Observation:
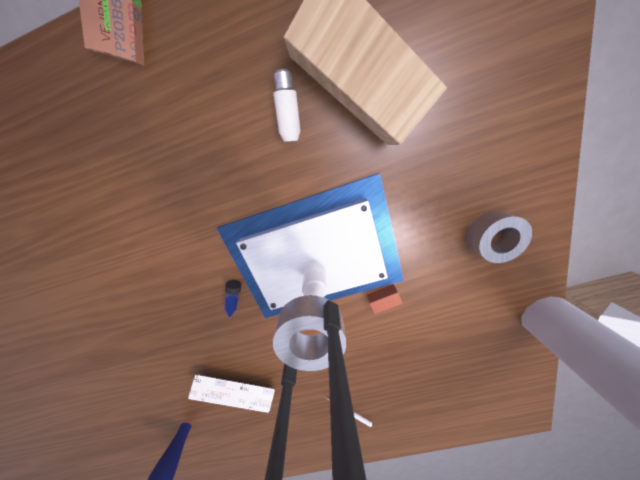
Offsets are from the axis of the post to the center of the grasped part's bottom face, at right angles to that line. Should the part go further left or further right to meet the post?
right
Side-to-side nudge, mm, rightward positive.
2 mm
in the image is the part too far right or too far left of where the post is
too far left
